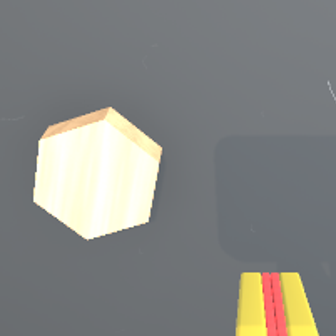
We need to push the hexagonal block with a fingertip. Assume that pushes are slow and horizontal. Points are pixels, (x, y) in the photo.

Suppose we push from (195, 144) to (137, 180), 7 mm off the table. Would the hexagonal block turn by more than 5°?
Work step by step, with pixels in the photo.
In the photo, it goes mostly left.
The center of mass is at (98, 174).
The push's line passes below the center of mass.
Pushing left, below the center of mass, turns it clockwise.
Answer: Yes
